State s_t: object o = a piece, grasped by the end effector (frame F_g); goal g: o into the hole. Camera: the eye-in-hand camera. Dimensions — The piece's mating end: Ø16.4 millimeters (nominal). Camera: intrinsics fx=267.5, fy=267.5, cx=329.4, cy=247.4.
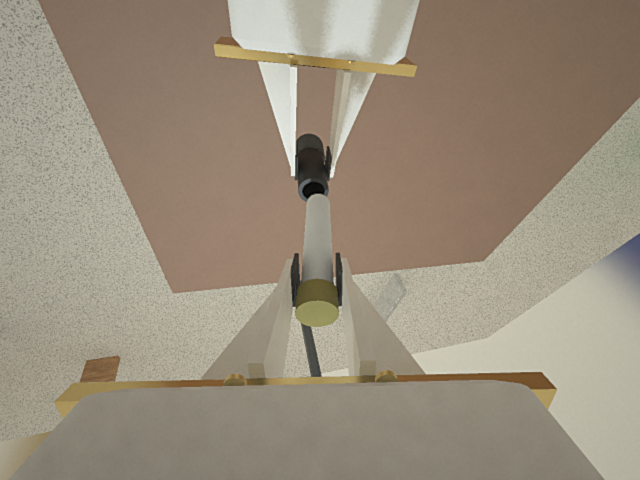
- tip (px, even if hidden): (318, 203)
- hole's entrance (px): (313, 191)
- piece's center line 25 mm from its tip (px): (318, 223)
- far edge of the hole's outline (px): (314, 200)
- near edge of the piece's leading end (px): (317, 194)
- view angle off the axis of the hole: 38°
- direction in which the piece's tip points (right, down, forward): [-0.03, -0.65, 0.76]
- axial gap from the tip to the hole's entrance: 14.6 mm
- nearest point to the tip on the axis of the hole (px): (314, 203)
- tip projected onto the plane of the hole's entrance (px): (316, 190)
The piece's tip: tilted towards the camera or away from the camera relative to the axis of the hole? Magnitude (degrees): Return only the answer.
9° away
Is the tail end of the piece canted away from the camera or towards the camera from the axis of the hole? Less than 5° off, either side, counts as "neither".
towards
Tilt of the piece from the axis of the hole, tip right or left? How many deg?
4° right
